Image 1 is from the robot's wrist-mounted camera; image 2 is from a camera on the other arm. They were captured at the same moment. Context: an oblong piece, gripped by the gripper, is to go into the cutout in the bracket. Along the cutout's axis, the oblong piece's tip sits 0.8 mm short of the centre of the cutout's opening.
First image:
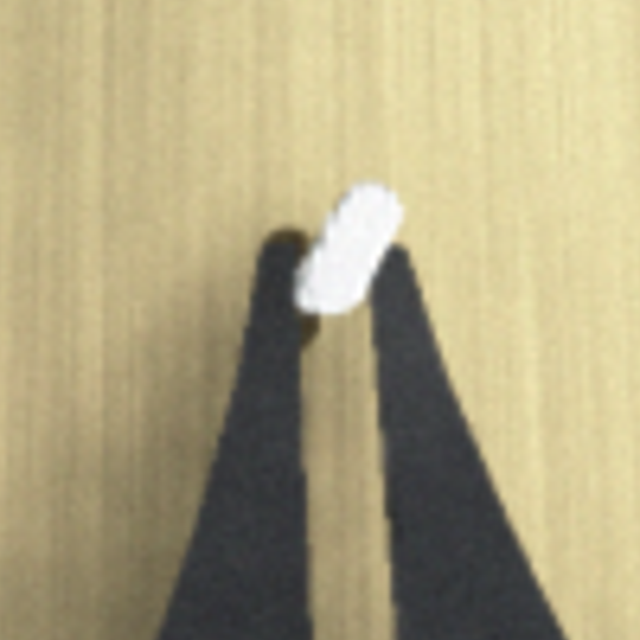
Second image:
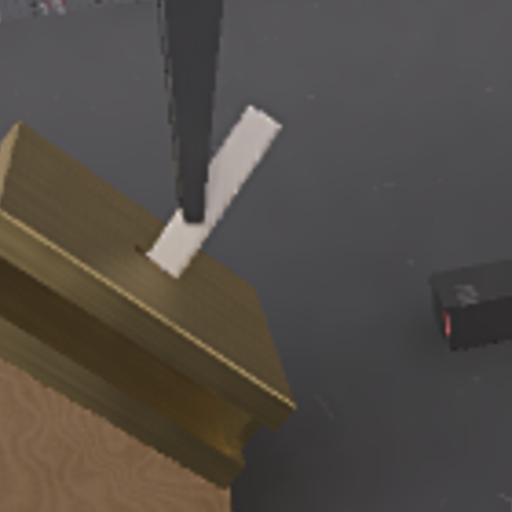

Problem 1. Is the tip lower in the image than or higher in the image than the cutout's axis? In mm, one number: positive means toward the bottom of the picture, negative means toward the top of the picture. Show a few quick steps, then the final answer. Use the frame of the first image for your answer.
Tip at (330, 259), cutout at (288, 290)
Gap along the axis ≈ 0.8 mm
Pushed straight in, it lands at (329, 260)
Its miss has a component of 31.0 px toward the top of the picture
Scale that way ≈ 13.2 px/mm
Offset = 31.0 / 13.2 = 2.3 mm
Answer: -2.3
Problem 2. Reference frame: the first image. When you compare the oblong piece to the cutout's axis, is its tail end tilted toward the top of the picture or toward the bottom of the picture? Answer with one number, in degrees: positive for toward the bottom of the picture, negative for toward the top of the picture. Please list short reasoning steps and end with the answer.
Tip at (330, 259)
30 mm back along its center line: (345, 250)
If it were straight, that would be at (377, 224)
The difference has a component of 26.0 px toward the bottom of the picture
At about 15.42 px/mm, that's 26.0 / 15.42 = 1.7 mm
Its tail end leans asin(1.7 / 30) = 3° that way, so its tip points toward the top of the picture
Answer: 3
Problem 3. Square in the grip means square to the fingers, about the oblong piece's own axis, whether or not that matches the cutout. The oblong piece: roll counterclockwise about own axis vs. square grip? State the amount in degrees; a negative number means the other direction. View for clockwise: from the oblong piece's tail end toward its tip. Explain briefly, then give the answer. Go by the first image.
Across its tip, its midline runs from (309, 247) to (351, 271)
Square in the fingers, that would run from (306, 259) to (353, 259)
So it's rolled about 29° clockwise
Answer: -29
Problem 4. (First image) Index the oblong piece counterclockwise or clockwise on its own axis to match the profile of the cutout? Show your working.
Across its tip, its midline runs from (309, 247) to (351, 271)
Matched to the cutout, that would run from (306, 259) to (353, 259)
So it's rolled about 29° clockwise
Answer: counterclockwise
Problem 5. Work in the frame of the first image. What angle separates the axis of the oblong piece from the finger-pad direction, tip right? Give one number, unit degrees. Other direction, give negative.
0
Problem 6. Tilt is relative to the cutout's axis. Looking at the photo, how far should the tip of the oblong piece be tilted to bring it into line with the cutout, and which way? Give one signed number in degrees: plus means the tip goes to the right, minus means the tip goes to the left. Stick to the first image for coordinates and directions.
-4°
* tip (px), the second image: (162, 266)
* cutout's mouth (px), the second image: (151, 258)
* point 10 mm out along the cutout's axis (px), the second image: (178, 225)
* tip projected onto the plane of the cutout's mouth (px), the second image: (160, 269)
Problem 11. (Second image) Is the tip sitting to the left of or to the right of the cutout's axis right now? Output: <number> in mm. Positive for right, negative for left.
3.1
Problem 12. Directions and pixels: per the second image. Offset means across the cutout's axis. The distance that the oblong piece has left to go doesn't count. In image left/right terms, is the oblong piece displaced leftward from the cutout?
No
